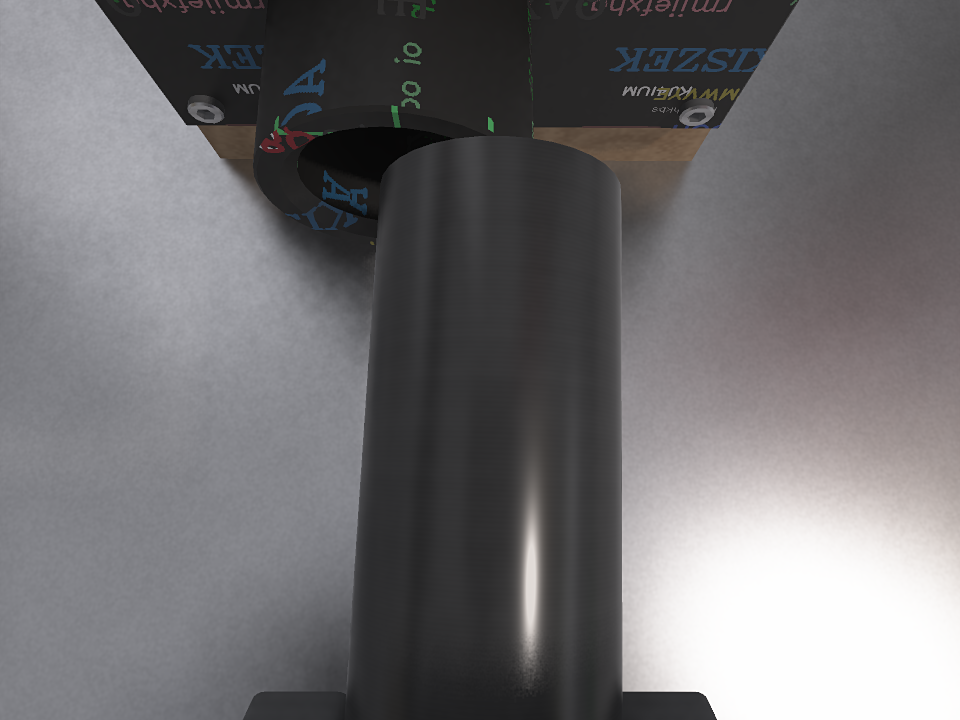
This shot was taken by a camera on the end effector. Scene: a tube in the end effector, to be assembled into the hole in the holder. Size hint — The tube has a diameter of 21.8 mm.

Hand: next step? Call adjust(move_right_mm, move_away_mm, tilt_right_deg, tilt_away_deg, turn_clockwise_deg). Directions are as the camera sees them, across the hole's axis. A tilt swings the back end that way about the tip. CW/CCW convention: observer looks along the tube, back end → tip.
adjust(-10.4, 12.8, 2, -4, 0)
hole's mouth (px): (397, 193)
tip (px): (500, 197)
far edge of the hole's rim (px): (402, 234)
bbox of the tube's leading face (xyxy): [380, 136, 620, 239]
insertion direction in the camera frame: [0.00, -0.97, 0.24]
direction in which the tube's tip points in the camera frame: [0.04, -0.98, 0.17]
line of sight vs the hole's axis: 62°
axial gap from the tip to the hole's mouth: 6.9 mm
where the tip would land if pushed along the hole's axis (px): (499, 130)
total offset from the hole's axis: 16.5 mm
